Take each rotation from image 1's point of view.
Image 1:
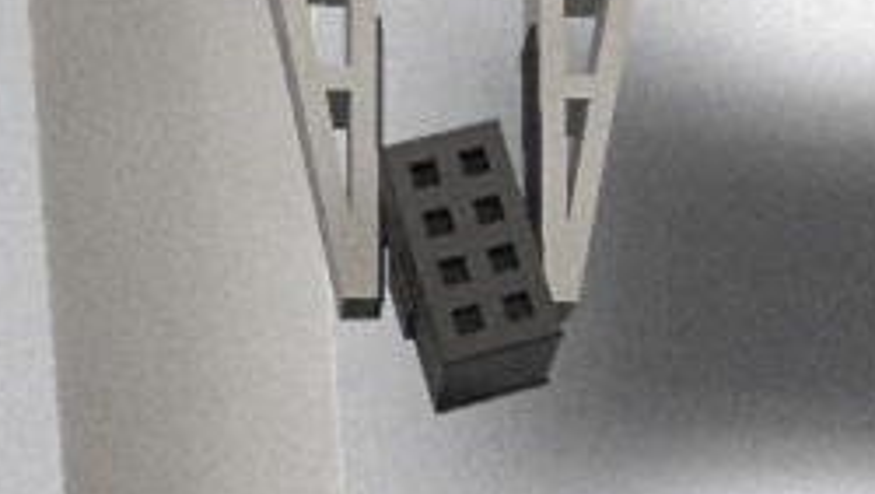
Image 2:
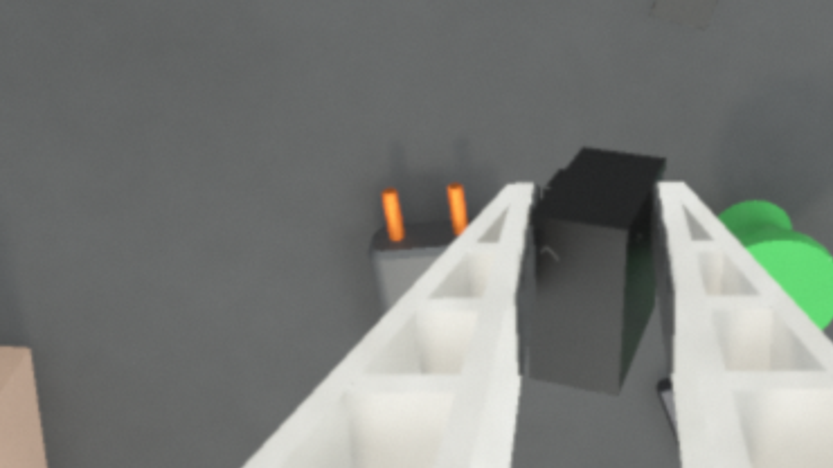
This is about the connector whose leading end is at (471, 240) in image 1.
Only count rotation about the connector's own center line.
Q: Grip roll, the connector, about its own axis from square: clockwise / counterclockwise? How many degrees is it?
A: 15° counterclockwise

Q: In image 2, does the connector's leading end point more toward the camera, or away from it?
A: away

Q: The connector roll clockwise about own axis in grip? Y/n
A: no
